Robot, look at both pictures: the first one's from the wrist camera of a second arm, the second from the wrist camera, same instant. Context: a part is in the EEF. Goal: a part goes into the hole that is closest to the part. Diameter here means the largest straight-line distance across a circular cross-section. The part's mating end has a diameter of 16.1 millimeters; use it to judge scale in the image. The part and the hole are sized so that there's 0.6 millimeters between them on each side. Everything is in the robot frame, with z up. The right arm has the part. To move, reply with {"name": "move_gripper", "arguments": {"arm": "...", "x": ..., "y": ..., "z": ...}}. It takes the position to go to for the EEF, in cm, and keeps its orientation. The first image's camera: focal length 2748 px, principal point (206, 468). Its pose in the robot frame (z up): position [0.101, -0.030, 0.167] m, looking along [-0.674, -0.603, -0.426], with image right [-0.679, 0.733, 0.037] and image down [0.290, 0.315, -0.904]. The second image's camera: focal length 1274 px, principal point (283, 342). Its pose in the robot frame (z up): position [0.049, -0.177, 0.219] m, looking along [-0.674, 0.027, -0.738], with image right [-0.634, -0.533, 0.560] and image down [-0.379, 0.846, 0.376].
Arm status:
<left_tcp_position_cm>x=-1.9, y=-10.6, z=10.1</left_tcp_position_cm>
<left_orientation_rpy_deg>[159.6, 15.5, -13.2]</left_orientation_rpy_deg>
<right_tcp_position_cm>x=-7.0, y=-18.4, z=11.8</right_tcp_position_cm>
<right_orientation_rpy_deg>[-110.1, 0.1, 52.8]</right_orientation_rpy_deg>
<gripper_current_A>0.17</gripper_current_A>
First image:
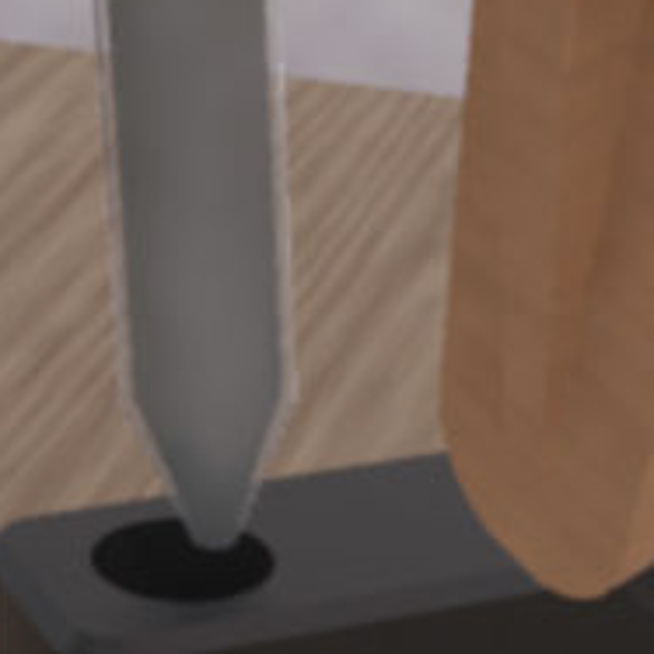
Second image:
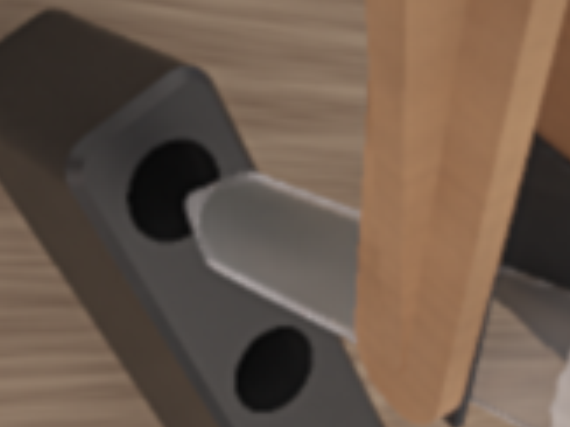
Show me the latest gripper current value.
0.17 A
